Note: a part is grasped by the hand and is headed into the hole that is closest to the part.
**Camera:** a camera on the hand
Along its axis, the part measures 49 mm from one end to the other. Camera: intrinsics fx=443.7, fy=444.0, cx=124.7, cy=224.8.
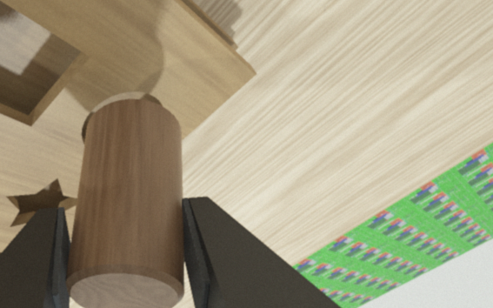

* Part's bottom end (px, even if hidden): x=134, y=132
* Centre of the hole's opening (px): x=123, y=127
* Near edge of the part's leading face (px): x=122, y=100
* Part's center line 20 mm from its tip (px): x=130, y=190
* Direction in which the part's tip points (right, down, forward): [0.06, -0.84, 0.54]
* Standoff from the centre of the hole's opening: 0.0132 m
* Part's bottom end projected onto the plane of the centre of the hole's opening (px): x=120, y=100
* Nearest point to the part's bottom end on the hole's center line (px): x=136, y=158
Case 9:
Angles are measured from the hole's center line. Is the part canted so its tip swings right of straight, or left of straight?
Right
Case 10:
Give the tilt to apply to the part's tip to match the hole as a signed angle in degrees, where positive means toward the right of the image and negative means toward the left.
-19.1°
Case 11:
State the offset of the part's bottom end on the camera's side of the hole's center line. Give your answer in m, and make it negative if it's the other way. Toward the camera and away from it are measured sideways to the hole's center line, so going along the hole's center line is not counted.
0.0109
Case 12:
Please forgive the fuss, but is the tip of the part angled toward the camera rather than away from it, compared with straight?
No
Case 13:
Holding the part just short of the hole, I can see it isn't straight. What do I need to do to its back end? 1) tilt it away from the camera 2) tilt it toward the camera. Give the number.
1
